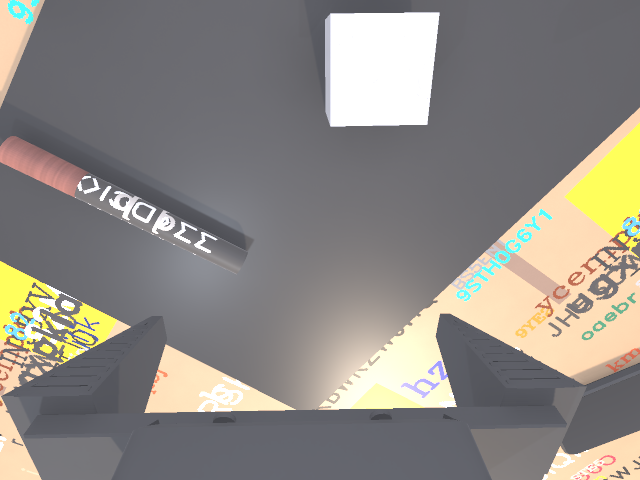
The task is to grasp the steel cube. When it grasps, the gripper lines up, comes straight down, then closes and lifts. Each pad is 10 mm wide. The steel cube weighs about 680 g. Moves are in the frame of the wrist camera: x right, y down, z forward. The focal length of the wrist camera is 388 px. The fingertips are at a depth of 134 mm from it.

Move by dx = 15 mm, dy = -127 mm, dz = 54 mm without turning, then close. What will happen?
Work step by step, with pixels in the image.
Open fingertips: [242, 36] and [435, 40]
Their height above the table: 13 mm
Way in: clear.
The fingers overlap it by 31 mm from their tips.
Width at the pads: 44 mm
Once gripped, the pads press on it head-on.
Weight: about 680 g
Center of mass: [373, 69], 13 mm horizontally from the middle of where it's gripped
The pads can hold that.
Answer: It's held firmly, and lifts cleanly.
